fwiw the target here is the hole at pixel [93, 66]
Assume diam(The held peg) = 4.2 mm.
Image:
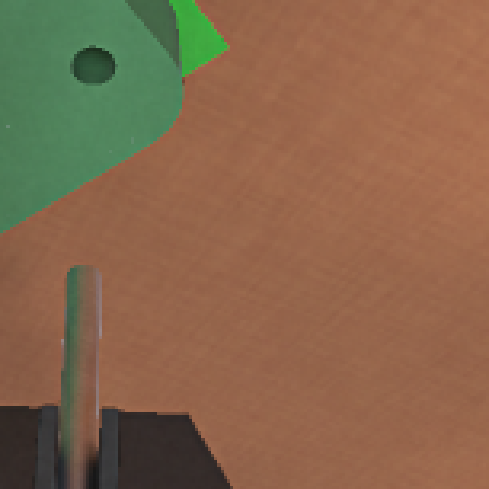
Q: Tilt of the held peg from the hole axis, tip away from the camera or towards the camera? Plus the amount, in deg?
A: 2° away

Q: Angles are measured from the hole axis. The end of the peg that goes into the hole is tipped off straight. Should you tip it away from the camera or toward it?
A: toward

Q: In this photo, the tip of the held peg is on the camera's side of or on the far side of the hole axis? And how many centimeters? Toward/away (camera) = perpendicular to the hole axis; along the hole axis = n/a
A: 0.92 cm to the far side

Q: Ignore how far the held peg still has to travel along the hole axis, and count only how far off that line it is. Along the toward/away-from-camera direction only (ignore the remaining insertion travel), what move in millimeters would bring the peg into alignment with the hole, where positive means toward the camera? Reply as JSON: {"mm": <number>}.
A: {"mm": 9.2}

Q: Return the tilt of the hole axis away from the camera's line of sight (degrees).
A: 35

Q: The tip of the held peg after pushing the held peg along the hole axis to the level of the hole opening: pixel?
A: [84, 122]

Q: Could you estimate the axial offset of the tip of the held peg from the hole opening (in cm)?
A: 3.01

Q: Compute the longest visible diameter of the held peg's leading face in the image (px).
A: 35

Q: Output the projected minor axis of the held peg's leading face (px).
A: 25

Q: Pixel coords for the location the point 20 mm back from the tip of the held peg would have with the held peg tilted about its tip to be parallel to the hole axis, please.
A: [83, 408]

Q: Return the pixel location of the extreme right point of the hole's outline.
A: [116, 66]

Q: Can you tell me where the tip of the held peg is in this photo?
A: [83, 277]

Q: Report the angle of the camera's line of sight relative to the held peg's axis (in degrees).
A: 43

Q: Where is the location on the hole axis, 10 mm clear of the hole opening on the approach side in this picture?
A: [93, 113]

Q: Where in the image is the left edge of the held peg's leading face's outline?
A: [66, 276]

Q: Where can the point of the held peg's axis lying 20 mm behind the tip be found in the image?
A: [79, 403]
